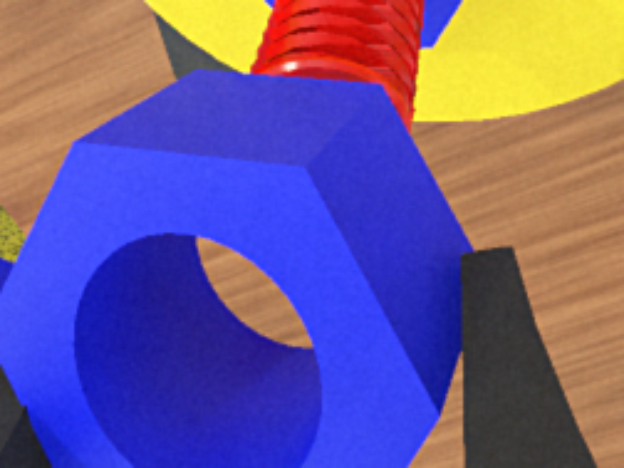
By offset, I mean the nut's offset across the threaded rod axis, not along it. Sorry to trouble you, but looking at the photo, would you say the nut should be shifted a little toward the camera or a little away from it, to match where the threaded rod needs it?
away

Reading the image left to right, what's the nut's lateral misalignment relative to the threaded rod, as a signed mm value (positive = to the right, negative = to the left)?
-1 mm

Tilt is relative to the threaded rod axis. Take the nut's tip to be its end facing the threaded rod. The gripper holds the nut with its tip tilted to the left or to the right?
The tip is tilted to the right.

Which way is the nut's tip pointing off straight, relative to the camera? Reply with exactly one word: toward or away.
away

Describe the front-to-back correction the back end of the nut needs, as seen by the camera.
Leaning away from the camera
